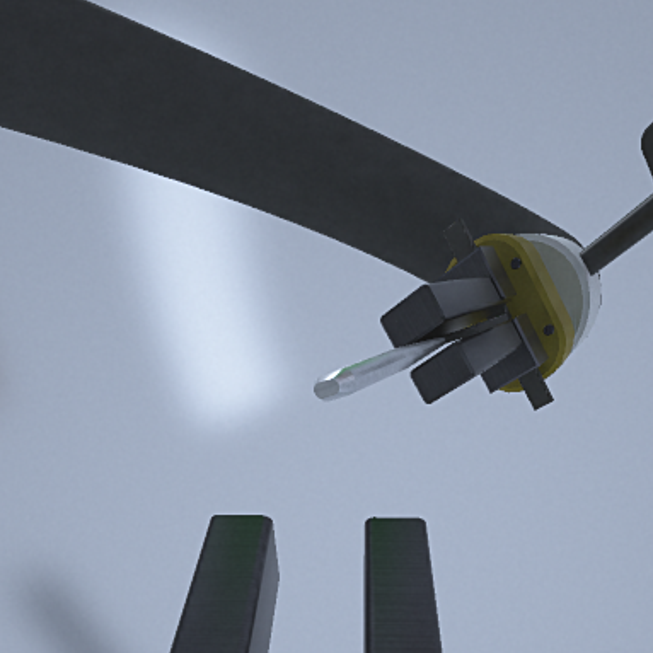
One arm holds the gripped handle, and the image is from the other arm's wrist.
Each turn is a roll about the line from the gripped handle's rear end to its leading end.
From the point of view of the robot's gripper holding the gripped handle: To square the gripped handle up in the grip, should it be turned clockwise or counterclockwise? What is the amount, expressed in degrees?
14° clockwise
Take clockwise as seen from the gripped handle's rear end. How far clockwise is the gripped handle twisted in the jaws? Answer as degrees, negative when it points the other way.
-14
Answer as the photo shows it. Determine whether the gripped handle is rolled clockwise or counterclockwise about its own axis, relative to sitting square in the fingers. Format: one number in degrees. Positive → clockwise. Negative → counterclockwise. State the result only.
14
